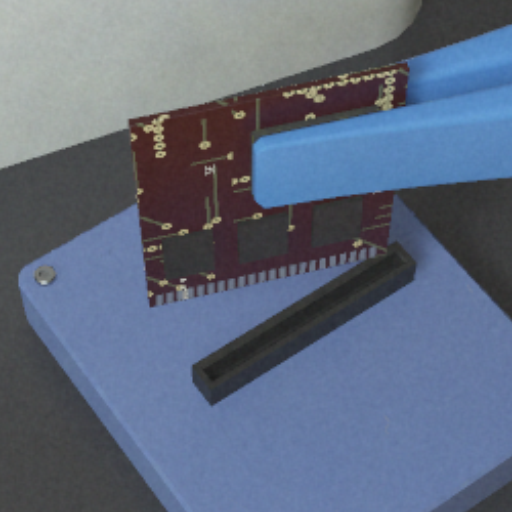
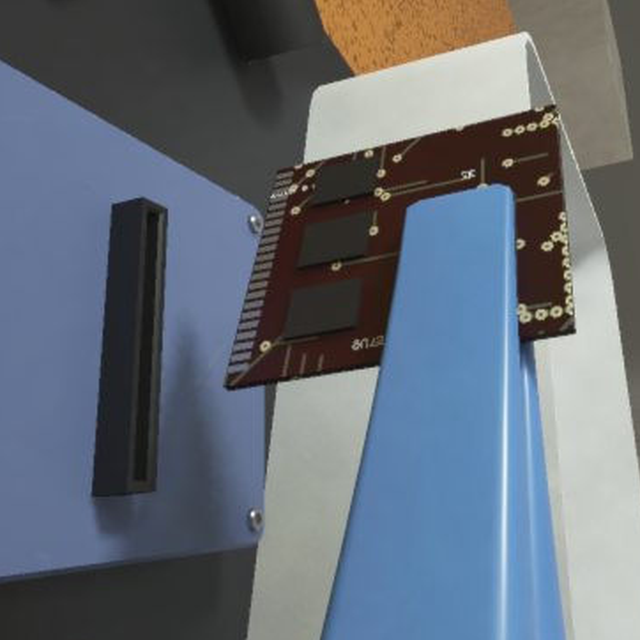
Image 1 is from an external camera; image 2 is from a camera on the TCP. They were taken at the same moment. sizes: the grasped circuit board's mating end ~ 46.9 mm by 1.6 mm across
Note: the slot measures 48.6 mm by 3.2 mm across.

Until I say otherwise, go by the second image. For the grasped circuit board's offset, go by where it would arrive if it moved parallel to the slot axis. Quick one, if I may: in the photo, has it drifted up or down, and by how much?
Up, 8.3 mm
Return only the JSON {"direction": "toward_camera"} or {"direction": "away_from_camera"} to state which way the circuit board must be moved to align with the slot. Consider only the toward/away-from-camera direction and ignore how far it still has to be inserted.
{"direction": "toward_camera"}
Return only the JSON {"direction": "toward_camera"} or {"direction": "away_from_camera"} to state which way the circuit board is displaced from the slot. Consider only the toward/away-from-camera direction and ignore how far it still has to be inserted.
{"direction": "away_from_camera"}
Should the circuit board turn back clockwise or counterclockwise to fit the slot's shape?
counterclockwise
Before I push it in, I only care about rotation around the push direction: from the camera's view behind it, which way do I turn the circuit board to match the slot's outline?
Counterclockwise
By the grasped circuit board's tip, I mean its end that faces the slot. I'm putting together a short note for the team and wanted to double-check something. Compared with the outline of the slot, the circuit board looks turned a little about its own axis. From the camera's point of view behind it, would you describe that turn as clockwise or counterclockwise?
Clockwise
